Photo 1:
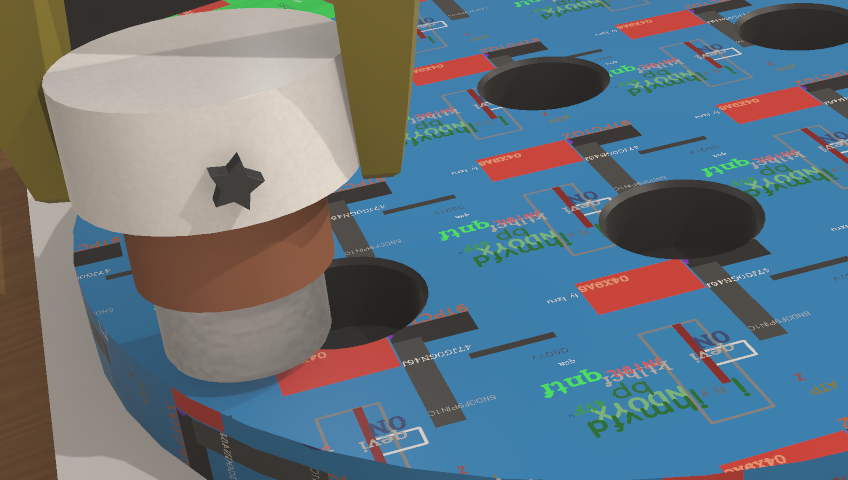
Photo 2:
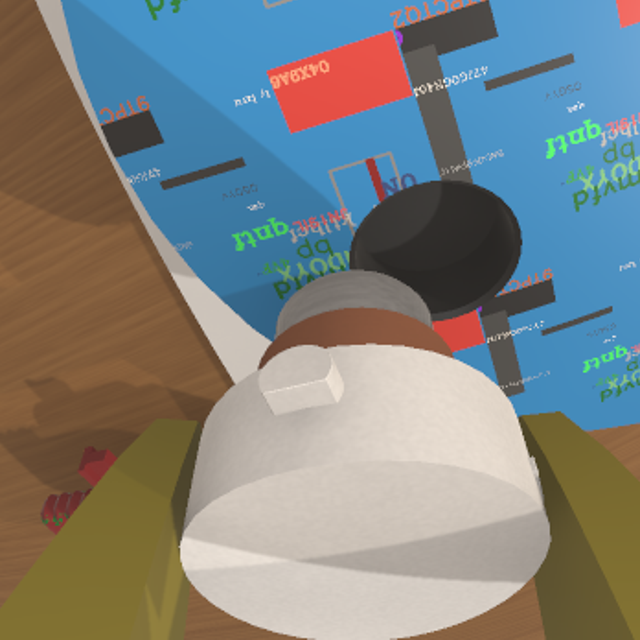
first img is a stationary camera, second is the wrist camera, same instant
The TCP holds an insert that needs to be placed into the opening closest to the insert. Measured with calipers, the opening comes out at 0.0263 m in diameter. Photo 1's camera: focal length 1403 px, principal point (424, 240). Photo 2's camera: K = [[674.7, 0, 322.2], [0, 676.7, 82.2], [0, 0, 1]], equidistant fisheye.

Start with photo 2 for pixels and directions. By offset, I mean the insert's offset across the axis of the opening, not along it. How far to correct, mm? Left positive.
-15.1 mm
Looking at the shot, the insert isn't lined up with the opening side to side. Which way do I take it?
Right
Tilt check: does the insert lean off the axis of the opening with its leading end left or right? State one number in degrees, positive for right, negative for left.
0
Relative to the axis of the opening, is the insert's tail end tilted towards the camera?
Yes
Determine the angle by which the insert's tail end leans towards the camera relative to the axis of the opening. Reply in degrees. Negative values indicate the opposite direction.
3
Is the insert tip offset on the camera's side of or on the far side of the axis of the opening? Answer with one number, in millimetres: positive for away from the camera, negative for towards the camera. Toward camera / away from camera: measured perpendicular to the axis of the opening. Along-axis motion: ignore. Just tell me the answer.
11.1
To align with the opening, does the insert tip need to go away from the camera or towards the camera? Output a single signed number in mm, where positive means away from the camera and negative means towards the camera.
-11.1
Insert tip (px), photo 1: (249, 339)
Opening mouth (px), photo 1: (342, 300)
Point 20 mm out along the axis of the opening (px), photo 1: (325, 192)
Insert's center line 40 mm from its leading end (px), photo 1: (203, 98)
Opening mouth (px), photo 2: (436, 256)
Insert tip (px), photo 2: (354, 330)
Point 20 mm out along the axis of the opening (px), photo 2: (457, 340)
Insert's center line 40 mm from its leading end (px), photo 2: (364, 528)
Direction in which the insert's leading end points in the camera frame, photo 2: [0.00, -0.31, 0.95]
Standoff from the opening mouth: 2.5 mm
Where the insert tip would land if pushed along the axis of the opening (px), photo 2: (353, 320)
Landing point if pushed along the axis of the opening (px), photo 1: (252, 352)
